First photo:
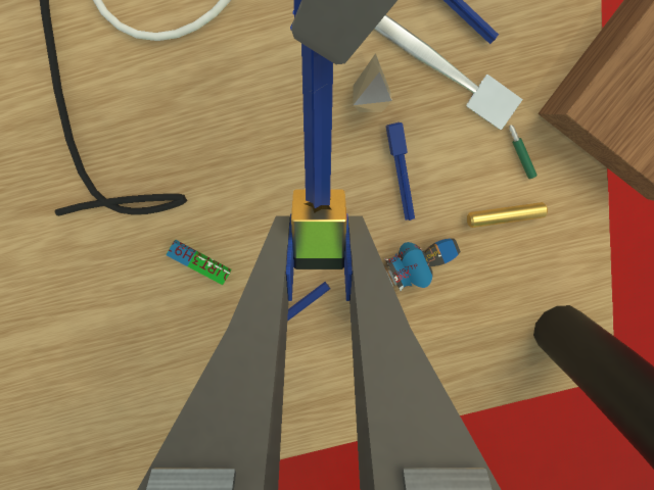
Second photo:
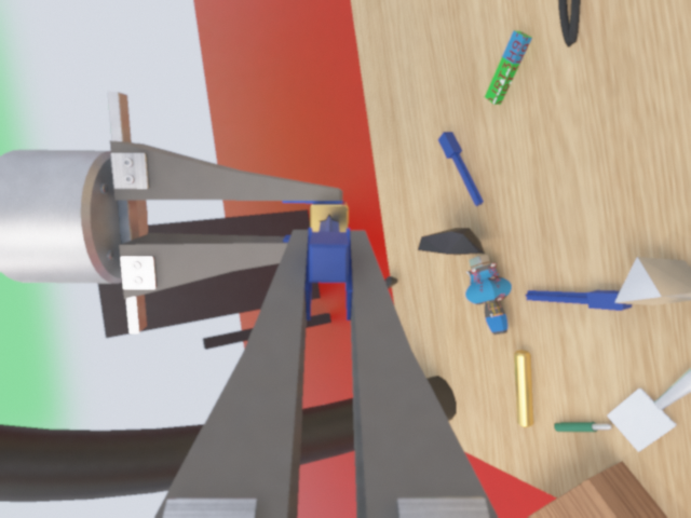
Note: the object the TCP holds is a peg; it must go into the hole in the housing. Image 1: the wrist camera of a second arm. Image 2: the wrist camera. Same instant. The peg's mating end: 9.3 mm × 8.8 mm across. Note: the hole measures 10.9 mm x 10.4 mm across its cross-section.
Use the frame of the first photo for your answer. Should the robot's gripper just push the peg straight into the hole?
Yes. It's lined up and straight, so slide it straight in.
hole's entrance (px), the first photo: (319, 203)
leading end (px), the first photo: (319, 200)
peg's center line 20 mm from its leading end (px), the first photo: (319, 152)
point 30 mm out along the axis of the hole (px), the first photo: (319, 128)
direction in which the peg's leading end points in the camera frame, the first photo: [0.00, 0.73, 0.68]
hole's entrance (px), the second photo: (329, 224)
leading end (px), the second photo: (329, 224)
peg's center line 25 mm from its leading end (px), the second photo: (329, 232)
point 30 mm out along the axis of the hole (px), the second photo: (329, 233)
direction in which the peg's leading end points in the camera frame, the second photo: [-0.02, -0.21, 0.98]
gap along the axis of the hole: 1.5 mm
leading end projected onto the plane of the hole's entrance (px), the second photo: (329, 224)
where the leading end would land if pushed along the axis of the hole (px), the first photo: (319, 203)
